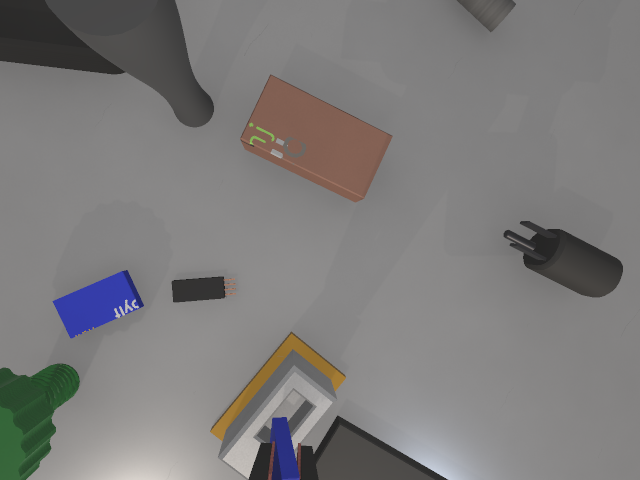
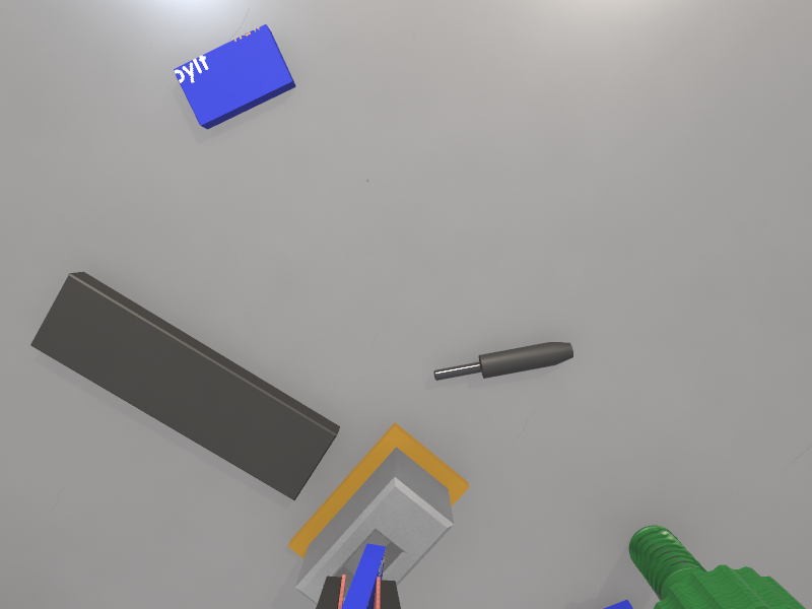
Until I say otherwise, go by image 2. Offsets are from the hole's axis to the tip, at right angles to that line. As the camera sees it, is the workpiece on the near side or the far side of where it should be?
the near side

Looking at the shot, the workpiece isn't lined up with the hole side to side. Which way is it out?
Right

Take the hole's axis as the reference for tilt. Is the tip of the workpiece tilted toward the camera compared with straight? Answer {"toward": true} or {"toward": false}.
{"toward": false}

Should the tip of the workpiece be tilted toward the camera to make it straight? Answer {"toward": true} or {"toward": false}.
{"toward": true}

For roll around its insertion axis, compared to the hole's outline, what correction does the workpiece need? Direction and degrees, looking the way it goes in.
Clockwise 34°

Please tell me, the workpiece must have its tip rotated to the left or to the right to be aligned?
To the left.
